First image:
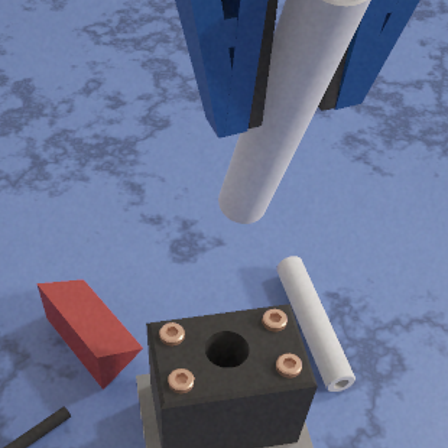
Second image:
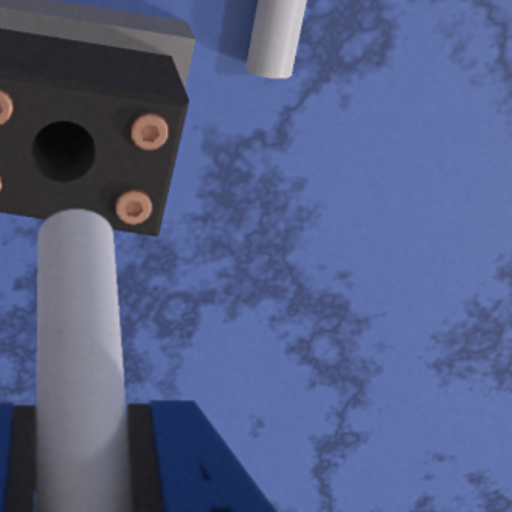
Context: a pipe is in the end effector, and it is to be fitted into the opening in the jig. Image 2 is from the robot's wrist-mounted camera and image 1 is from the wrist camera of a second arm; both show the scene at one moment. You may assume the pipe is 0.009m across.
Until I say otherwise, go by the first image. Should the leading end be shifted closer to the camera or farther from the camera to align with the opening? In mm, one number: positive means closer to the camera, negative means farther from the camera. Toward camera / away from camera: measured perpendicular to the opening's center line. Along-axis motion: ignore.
4.2
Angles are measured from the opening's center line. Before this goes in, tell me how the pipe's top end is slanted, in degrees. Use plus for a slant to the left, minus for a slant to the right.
-9°
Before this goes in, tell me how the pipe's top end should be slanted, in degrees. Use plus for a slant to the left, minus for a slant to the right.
+9°
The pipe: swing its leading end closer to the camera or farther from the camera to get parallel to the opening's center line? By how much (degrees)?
16 deg closer
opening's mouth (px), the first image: [227, 349]
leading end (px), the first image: [242, 201]
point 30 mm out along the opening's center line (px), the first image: [236, 262]
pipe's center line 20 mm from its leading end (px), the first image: [271, 133]
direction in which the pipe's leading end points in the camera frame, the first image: [-0.11, 0.27, 0.96]
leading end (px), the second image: [75, 237]
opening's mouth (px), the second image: [63, 151]
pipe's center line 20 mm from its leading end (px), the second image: [79, 367]
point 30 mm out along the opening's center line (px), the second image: [61, 227]
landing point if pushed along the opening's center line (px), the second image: [74, 128]
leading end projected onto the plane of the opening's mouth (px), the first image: [227, 334]
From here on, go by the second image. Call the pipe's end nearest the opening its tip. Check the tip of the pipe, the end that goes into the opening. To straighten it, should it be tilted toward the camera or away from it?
Away from it
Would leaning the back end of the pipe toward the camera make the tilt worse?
No
